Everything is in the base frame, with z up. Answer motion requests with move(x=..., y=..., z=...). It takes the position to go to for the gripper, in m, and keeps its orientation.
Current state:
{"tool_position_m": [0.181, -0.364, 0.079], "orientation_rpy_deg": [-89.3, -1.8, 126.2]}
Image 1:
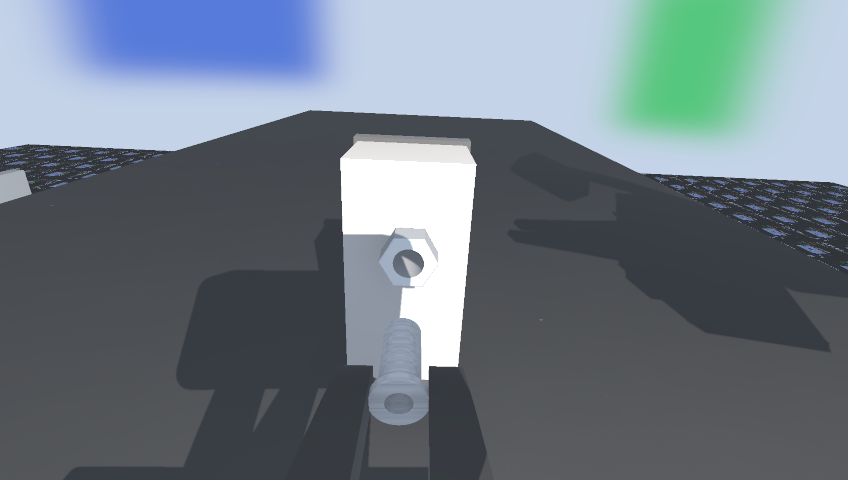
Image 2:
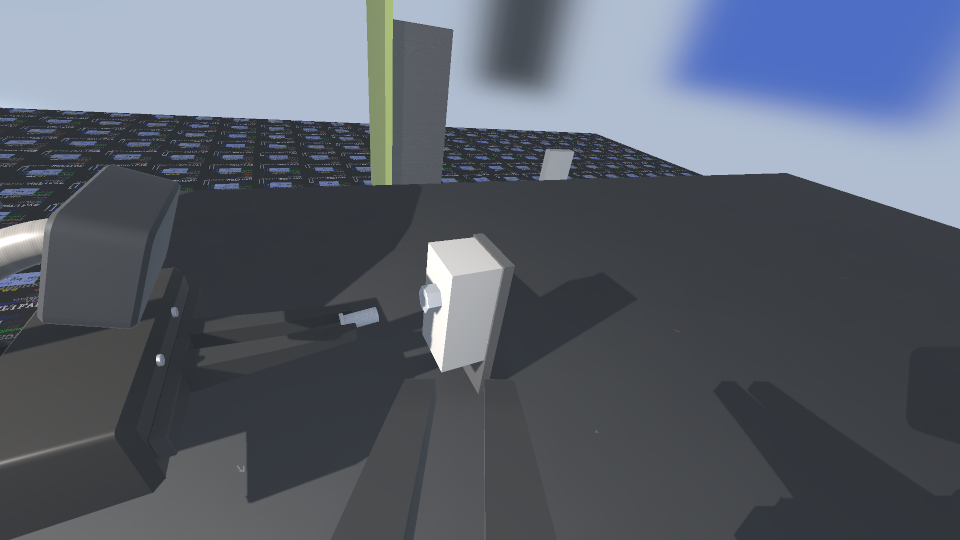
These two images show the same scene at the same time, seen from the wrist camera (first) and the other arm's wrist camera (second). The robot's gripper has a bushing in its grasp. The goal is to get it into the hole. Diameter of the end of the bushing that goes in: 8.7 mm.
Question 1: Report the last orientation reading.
[-89.3, -1.8, 126.2]
